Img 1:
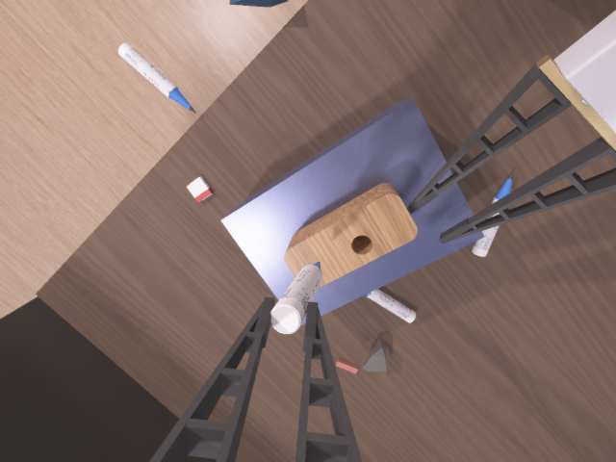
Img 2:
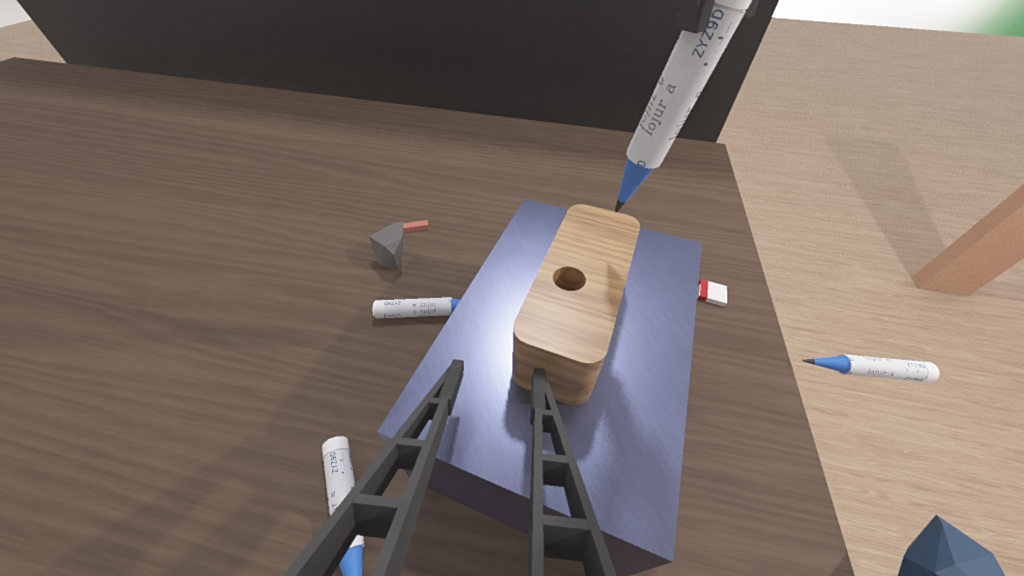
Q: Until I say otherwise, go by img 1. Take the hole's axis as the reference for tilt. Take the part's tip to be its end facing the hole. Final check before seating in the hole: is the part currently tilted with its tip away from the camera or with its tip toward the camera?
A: It is tilted with its tip 8° away from the camera.
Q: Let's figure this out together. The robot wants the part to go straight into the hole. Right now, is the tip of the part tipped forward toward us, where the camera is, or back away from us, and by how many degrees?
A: Back away from us, 8 degrees.
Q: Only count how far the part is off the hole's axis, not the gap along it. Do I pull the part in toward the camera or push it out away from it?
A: Pull it in toward the camera, 6.3 mm.
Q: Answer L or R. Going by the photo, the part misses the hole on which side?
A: L
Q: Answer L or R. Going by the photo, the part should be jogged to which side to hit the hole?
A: R
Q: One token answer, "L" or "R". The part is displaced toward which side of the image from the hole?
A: L
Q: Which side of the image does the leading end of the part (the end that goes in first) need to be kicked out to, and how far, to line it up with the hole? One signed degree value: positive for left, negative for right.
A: 5°
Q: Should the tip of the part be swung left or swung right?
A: It should be swung left.
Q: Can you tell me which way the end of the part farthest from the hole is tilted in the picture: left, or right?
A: Left
